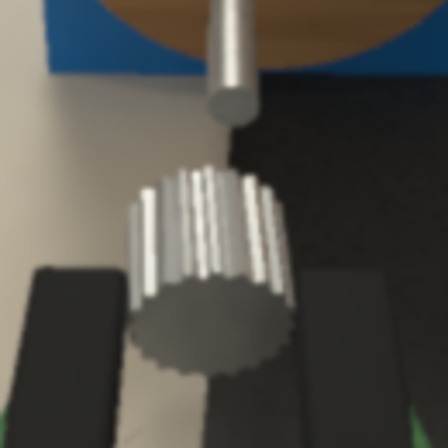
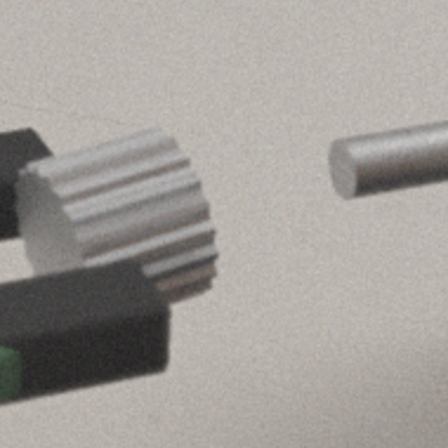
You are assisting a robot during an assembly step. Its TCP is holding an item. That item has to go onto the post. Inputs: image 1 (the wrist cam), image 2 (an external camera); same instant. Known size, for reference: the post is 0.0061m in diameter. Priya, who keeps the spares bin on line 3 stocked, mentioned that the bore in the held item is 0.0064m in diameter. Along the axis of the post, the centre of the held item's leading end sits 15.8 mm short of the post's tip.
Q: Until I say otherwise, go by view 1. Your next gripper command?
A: Swing the item's tail end 3.9 degrees left and 6.0 degrees towards the camera, pivoting on its leading end. Move the item 3.2 mm right and 3.4 mm towards the camera. Then guide it straight on.
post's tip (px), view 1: [233, 106]
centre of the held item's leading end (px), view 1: [204, 222]
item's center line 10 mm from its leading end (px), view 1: [210, 299]
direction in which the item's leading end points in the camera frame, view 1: [-0.06, -0.60, 0.80]
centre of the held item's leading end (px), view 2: [177, 210]
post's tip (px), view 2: [341, 169]
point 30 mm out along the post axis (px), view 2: [52, 220]
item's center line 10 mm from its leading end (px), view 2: [83, 240]
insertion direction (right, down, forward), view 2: [0.89, -0.18, 0.41]
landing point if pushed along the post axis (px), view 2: [324, 184]
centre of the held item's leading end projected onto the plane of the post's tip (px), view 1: [206, 128]
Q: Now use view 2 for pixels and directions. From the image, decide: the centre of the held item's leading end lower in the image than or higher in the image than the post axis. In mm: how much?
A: 1.2 mm lower
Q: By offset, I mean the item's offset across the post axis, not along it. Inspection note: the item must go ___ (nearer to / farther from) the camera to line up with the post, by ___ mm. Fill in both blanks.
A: Nearer to, 4.5 mm
